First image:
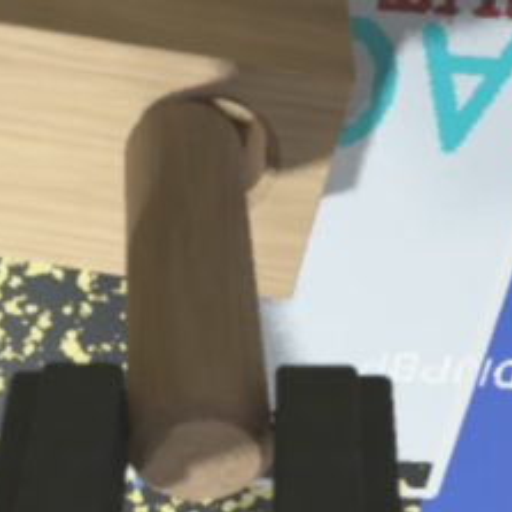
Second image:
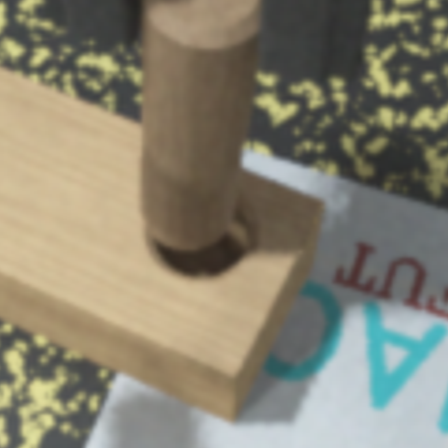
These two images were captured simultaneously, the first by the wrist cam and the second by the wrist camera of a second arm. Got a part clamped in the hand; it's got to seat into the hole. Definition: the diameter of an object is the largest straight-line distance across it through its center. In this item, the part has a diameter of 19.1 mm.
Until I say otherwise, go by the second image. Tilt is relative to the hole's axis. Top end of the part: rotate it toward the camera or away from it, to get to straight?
Away
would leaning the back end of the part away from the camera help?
yes
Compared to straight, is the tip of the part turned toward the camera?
No
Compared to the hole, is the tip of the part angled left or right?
Left.
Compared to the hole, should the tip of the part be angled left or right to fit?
Right.
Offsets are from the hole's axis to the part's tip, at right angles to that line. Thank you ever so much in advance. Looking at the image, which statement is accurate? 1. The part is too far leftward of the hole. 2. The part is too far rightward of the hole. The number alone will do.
1
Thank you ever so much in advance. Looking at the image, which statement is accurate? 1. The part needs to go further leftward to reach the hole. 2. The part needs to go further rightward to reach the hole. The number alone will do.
2
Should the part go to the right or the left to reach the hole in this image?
The right
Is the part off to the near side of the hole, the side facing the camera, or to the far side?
far
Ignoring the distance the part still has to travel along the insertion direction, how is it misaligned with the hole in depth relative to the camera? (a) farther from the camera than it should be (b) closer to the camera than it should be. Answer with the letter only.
a
